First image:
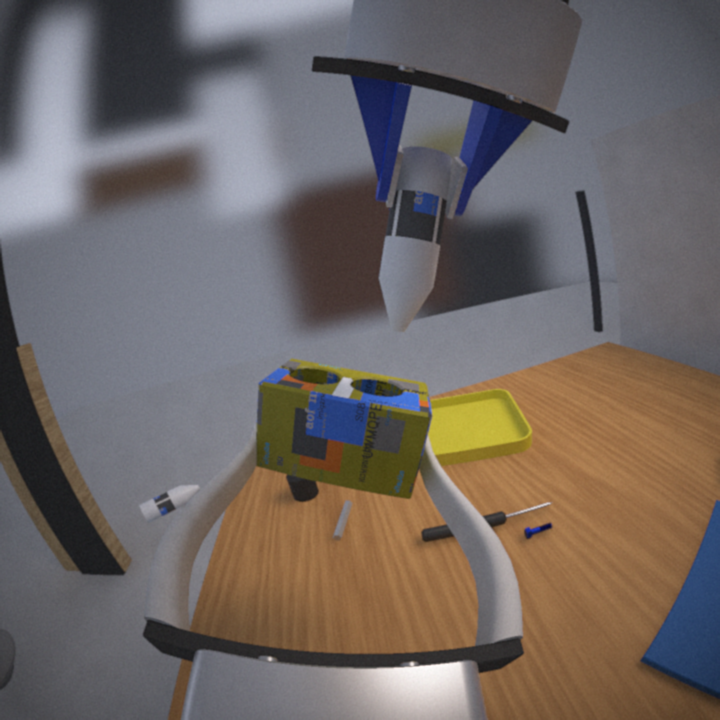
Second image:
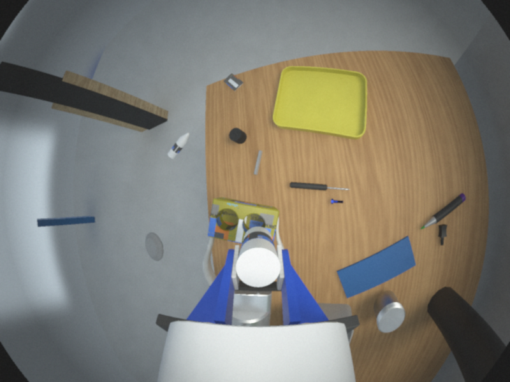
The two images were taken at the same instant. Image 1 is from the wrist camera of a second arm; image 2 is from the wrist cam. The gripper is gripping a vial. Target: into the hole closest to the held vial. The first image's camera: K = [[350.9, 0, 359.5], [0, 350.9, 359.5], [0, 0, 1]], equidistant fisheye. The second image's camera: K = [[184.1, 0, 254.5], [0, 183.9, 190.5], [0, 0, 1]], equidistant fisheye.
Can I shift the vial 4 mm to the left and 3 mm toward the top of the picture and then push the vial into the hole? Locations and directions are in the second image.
Yes. It's already straight, so go ahead.

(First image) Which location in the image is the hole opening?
(376, 386)

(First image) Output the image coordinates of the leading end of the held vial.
(398, 330)

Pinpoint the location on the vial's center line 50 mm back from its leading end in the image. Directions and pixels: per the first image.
(417, 209)

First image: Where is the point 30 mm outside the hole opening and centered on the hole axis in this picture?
(388, 317)

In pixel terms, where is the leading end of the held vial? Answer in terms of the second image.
(257, 234)

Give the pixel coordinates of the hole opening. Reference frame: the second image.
(253, 225)

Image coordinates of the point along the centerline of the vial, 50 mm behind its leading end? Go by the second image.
(258, 253)

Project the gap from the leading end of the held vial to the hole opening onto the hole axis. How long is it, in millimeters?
26 mm

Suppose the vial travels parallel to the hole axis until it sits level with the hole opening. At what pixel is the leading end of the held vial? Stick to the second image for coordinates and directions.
(257, 228)

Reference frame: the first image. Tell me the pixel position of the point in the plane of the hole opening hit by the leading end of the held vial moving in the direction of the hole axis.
(387, 389)

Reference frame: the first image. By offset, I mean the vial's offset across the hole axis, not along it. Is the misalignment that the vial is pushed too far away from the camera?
No

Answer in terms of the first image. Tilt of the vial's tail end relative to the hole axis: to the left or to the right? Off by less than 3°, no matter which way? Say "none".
none
